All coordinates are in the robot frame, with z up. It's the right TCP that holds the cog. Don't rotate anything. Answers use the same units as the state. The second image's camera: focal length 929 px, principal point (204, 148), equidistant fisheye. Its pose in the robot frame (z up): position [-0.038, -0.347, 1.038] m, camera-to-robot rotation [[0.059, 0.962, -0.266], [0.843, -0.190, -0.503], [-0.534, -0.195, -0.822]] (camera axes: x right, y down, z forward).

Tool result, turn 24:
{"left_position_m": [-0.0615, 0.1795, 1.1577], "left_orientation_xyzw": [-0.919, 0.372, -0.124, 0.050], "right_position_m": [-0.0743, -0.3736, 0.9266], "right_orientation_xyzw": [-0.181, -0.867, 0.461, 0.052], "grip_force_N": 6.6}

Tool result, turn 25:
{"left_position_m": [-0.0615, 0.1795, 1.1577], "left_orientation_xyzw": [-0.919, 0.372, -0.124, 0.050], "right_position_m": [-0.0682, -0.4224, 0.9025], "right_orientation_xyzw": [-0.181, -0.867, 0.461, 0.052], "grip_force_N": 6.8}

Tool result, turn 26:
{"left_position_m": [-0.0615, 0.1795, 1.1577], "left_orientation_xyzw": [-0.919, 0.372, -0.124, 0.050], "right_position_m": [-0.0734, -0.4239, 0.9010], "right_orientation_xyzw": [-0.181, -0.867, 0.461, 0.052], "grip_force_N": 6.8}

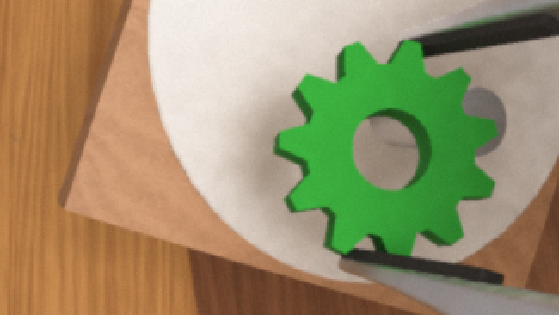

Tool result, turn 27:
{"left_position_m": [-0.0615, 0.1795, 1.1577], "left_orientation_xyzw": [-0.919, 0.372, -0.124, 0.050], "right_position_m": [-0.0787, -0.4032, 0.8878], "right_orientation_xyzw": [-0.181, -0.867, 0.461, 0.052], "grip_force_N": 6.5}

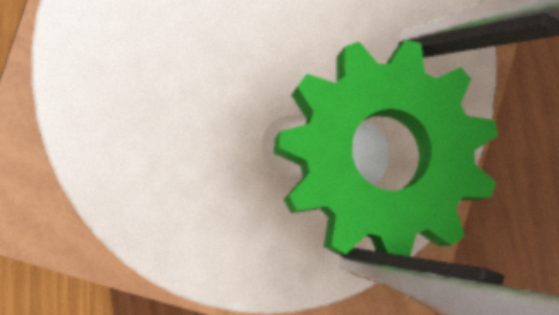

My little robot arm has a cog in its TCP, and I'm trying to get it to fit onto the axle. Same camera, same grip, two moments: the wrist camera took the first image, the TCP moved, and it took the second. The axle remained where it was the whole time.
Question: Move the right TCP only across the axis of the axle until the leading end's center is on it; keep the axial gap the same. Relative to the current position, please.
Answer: [0.0008, 0.0000, -0.0004]
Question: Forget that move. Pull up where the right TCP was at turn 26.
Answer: [-0.0734, -0.4239, 0.9010]
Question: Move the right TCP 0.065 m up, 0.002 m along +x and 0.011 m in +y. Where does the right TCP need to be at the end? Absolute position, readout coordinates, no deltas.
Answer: [-0.0767, -0.3922, 0.9528]
